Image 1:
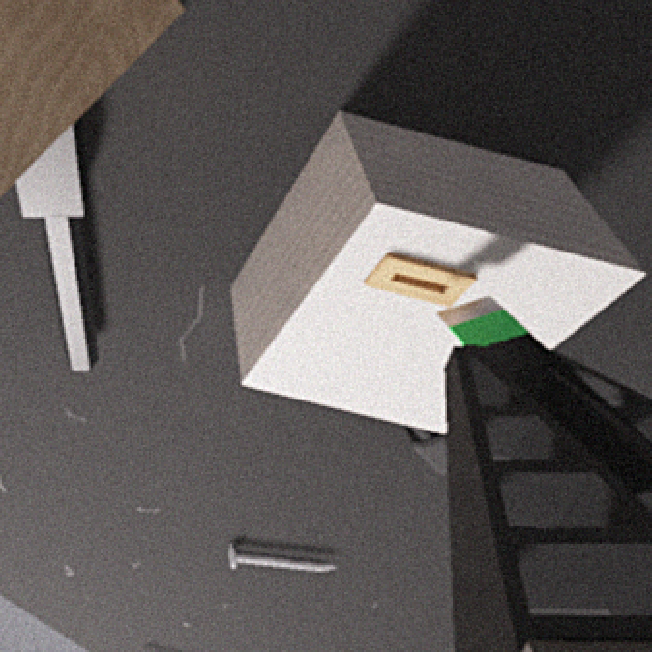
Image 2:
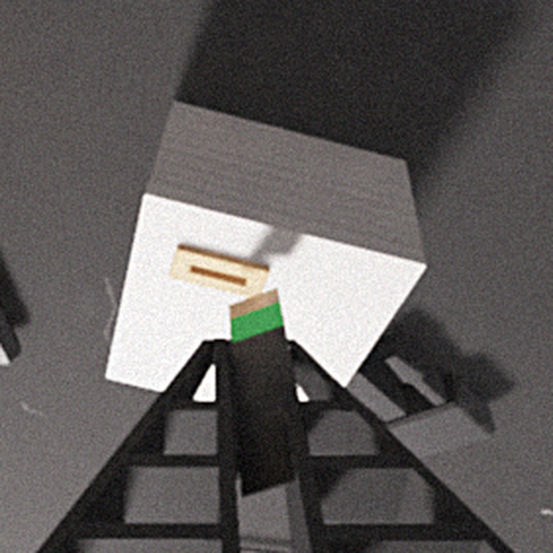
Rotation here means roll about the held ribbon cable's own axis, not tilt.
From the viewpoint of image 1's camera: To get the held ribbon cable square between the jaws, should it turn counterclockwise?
No
